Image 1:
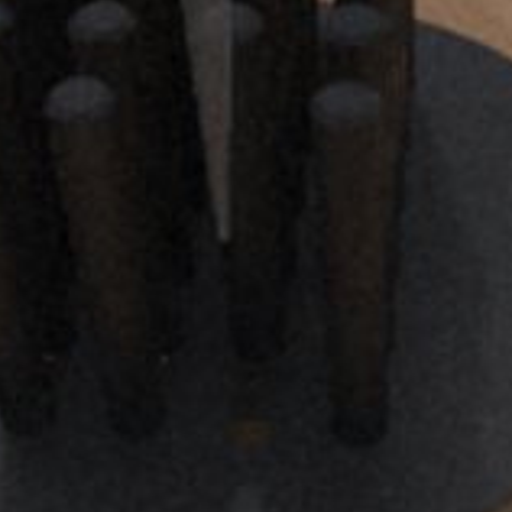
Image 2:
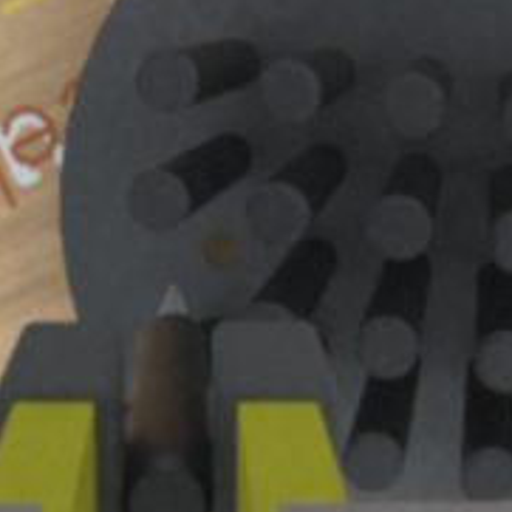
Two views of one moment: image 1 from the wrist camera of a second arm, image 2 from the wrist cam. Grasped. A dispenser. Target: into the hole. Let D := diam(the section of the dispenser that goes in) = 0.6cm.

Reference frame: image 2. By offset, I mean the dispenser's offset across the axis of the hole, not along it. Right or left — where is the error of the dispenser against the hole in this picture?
Left
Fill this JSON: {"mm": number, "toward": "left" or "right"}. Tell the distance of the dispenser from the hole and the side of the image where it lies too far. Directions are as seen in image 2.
{"mm": 0.8, "toward": "left"}
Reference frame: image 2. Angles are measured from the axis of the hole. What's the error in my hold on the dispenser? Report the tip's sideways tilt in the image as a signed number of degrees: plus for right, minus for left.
-11°
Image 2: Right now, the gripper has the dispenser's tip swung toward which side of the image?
Left
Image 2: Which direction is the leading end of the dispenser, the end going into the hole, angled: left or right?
left
